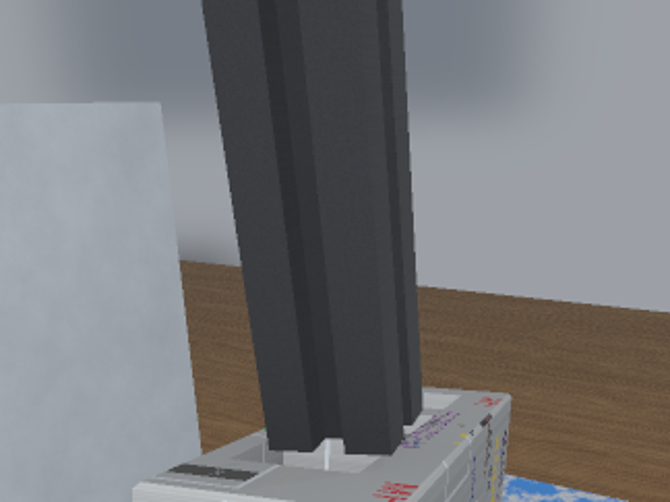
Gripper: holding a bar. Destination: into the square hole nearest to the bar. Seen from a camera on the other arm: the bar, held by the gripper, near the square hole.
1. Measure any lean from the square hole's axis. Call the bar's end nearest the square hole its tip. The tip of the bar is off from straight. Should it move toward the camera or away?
toward
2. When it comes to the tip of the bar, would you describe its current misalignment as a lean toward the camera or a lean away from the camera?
Away
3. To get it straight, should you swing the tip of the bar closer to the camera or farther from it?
closer
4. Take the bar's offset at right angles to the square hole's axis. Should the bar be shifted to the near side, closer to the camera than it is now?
Yes
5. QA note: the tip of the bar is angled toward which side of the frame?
Right
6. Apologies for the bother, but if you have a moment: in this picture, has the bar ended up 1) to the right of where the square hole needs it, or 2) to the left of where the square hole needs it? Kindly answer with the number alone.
1
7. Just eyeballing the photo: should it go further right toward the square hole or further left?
It should go further left.
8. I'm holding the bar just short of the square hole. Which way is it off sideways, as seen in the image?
Right.
